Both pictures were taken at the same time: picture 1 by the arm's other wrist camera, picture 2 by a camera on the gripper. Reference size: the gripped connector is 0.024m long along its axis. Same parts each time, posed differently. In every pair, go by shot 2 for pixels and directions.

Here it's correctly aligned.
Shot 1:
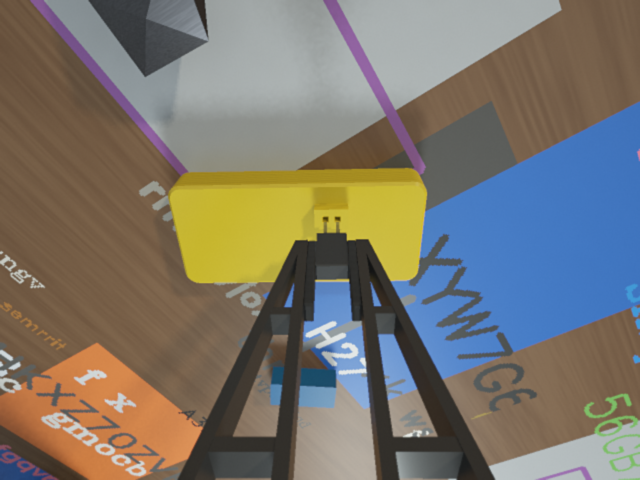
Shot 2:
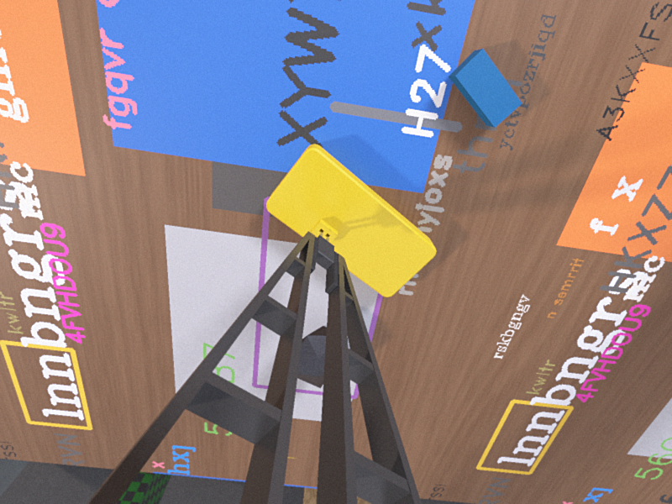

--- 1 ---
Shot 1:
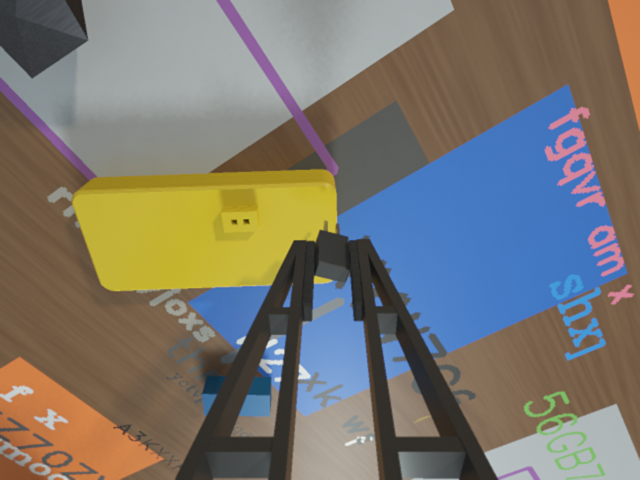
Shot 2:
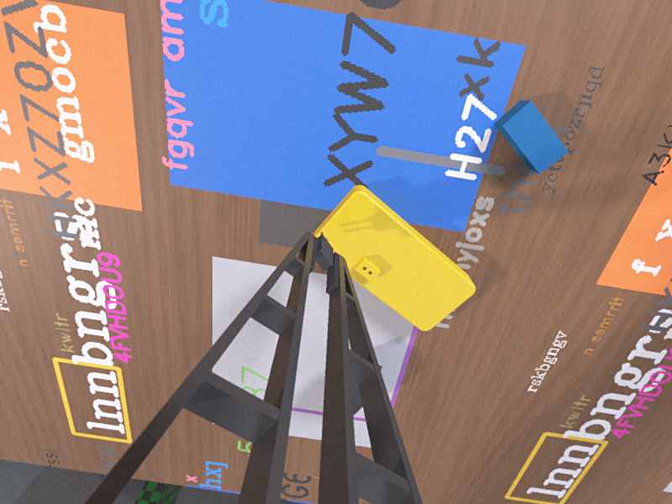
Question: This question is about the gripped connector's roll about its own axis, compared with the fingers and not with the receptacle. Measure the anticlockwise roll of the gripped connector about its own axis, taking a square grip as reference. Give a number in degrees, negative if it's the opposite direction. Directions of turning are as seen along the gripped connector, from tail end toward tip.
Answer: -17

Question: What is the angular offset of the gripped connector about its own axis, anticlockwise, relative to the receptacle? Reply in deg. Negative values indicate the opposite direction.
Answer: -17

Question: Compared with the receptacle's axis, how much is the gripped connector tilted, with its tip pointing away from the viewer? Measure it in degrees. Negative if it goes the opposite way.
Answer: -1

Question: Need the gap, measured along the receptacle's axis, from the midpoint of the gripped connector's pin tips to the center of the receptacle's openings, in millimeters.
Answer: 1 mm
